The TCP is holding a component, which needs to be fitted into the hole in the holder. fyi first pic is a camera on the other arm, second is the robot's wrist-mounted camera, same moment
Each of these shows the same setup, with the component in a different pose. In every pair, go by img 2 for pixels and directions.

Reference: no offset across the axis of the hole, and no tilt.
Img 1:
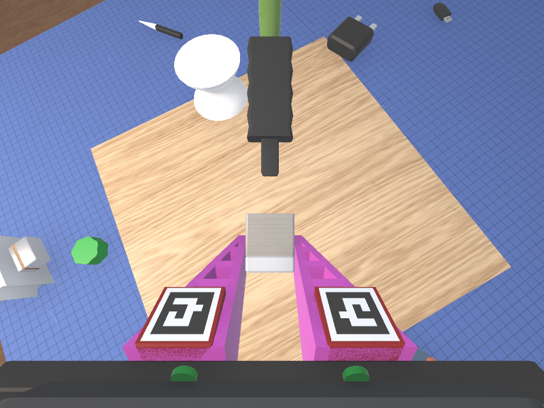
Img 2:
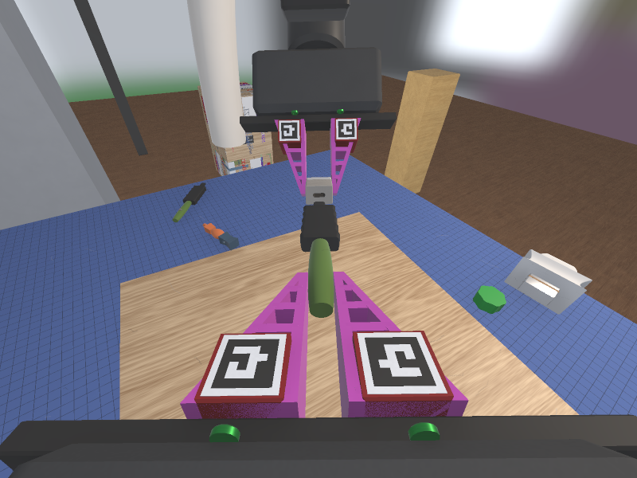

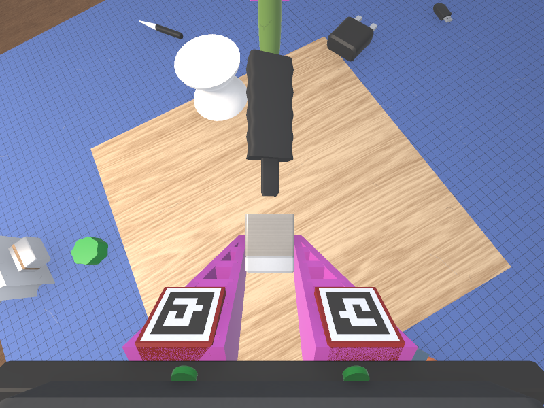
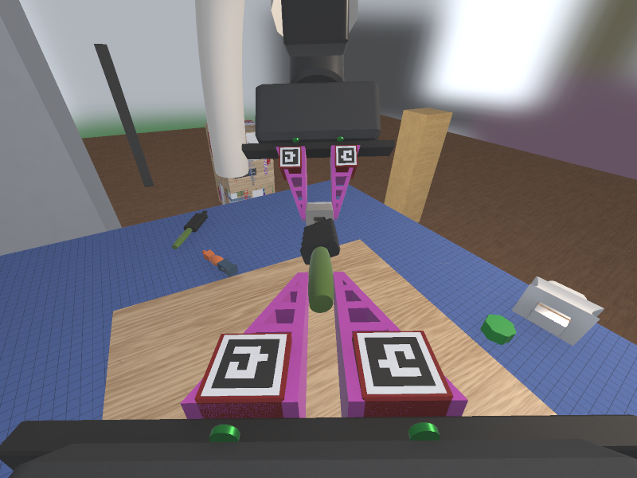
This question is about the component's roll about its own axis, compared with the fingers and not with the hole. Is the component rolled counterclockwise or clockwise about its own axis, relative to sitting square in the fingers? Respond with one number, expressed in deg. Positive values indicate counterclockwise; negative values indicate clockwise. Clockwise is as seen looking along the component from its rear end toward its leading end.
18
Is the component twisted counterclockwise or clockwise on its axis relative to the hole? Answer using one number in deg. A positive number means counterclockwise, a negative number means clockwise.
18
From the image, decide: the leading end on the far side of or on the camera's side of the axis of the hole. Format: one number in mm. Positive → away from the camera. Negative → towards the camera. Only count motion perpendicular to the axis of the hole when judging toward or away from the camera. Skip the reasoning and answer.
0.0

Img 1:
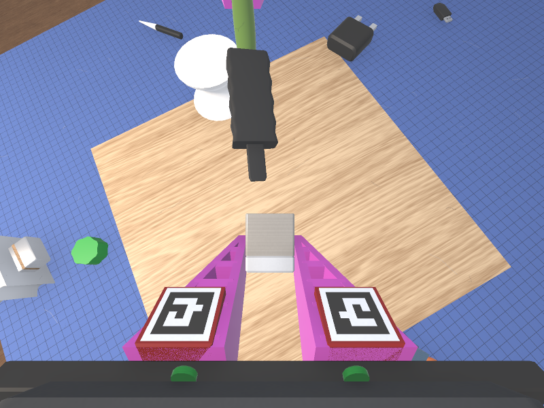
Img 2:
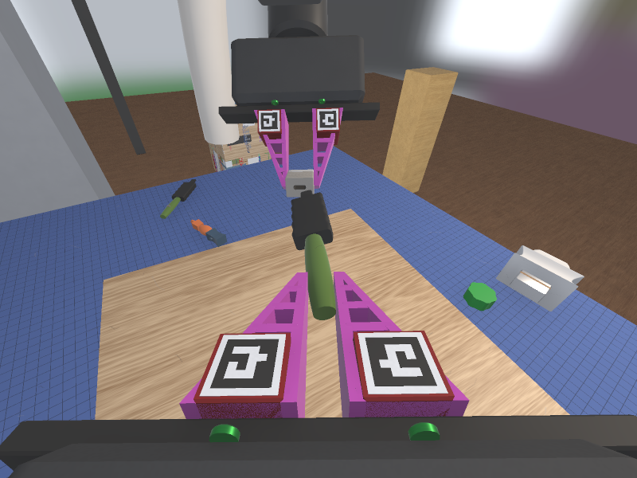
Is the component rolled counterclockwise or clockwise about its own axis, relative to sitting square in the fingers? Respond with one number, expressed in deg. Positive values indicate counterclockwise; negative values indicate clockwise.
12
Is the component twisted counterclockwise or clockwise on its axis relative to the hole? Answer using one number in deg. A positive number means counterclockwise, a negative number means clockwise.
12
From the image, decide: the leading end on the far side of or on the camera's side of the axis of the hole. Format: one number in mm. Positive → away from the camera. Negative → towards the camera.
-2.0

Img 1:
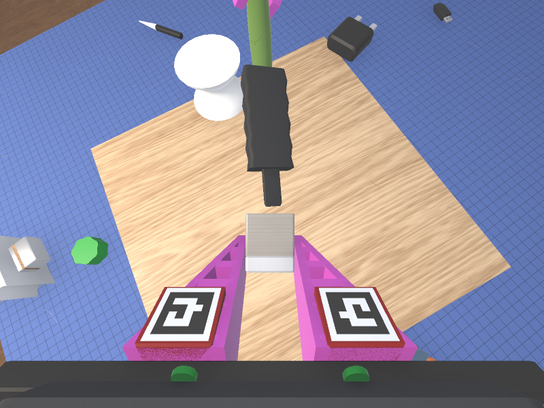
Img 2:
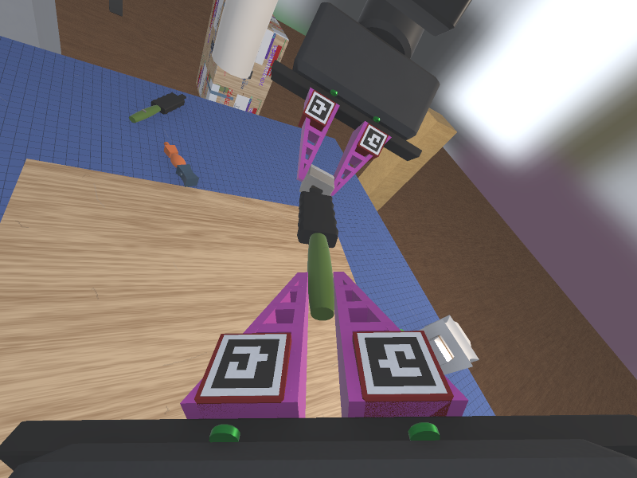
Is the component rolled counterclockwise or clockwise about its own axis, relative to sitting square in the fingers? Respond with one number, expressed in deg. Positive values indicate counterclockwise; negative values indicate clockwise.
-13
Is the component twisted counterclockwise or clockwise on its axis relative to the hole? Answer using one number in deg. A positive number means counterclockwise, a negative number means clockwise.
16
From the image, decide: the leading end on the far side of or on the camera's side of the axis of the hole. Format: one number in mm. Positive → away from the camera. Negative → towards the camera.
-1.2
